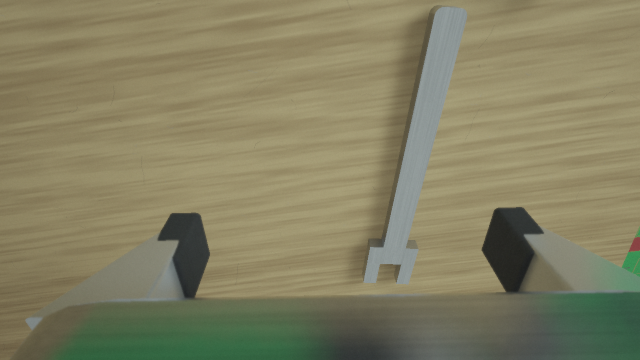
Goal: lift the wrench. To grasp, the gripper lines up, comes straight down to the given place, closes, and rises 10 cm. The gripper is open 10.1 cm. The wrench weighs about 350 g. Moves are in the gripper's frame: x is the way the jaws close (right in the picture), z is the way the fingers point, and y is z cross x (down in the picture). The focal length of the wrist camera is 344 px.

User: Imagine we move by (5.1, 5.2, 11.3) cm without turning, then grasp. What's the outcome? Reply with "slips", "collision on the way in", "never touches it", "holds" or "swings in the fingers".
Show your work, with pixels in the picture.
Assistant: Open fingertips: (333, 184) and (473, 182)
Their height above the table: 0.4 cm
Way in: clear.
The fingers overlap it by 0.6 cm from their tips.
Width at the pads: 1.8 cm
Once gripped, the pads press on it head-on.
Weight: about 350 g
Center of mass: (407, 185), 0.2 cm horizontally from the middle of where it's gripped
The pads can hold that.
Answer: holds

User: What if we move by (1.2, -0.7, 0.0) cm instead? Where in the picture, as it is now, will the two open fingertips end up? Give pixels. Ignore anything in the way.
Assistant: (236, 220) and (524, 215)

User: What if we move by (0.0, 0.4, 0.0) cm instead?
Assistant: (208, 244) and (483, 239)
